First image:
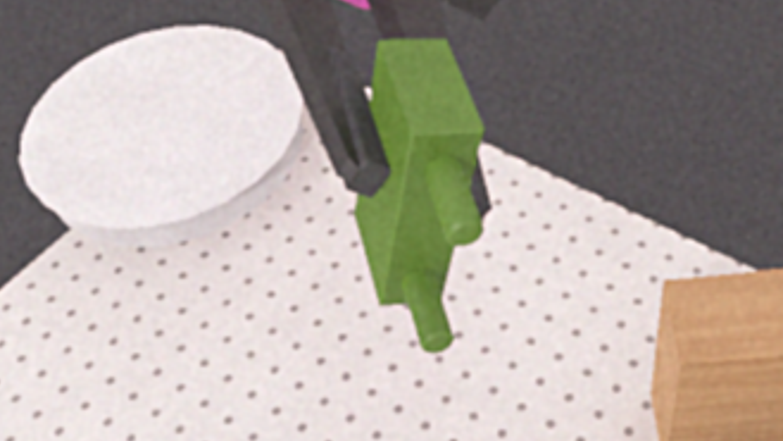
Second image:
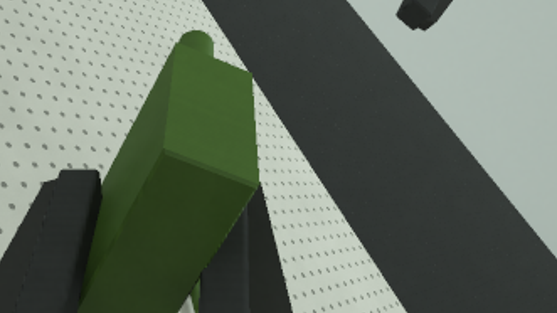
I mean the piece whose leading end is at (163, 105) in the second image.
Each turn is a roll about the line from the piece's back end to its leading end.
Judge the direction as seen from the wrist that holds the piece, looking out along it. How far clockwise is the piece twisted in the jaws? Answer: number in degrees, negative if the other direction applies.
26.3

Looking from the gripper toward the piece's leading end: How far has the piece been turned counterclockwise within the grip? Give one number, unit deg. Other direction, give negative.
-26.3

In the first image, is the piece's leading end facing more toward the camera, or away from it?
toward

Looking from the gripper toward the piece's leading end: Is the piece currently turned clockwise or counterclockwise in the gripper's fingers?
clockwise

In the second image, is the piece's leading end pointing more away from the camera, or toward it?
away

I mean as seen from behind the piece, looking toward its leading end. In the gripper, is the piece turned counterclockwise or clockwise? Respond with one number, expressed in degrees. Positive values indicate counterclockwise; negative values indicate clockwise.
-26.3
